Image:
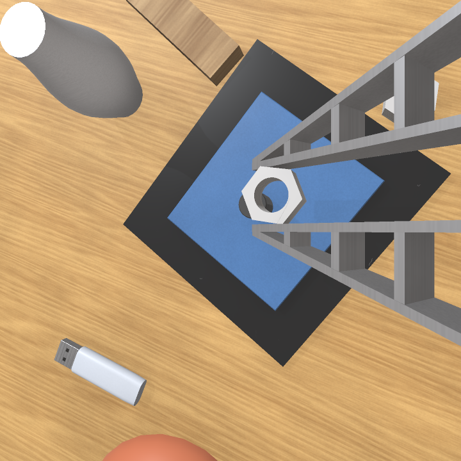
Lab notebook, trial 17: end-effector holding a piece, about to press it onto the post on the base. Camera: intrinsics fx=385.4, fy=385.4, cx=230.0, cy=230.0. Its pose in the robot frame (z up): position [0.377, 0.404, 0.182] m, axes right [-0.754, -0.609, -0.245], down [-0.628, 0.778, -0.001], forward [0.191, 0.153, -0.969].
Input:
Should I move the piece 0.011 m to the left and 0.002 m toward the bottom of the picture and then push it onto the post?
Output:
No. Tilt the piece's tail end 5 deg to the right, pivoting on its leading end. Then make that move, and slide it straight on.
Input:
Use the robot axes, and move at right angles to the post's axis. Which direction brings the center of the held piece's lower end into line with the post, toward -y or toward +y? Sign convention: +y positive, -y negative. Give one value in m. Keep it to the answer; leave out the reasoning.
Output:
0.008
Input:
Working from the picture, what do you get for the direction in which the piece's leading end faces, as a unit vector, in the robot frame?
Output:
[-0.07, -0.06, -1.00]
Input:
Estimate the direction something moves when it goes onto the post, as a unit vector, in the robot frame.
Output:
[0.00, 0.00, -1.00]
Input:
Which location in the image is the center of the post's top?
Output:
[252, 204]
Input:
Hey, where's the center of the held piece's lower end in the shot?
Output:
[277, 197]
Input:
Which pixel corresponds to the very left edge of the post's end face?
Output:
[238, 204]
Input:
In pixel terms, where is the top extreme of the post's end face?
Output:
[252, 190]
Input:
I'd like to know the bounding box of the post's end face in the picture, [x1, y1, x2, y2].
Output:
[238, 190, 266, 218]
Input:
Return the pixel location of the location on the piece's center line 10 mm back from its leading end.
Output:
[271, 195]
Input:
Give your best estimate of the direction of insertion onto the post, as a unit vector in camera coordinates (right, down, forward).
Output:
[0.25, 0.00, 0.97]
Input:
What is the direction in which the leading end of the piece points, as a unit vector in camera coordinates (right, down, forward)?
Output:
[0.34, 0.00, 0.94]
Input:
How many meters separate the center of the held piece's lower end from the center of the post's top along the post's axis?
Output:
Can't tell exactly when looking along the axis: about 0.000 to 0.016 m. A look from the side would settle it.
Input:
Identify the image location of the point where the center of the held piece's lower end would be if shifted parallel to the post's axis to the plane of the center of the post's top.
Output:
[280, 199]
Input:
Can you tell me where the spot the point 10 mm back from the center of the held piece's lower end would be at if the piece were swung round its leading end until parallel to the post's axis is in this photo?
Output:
[273, 194]
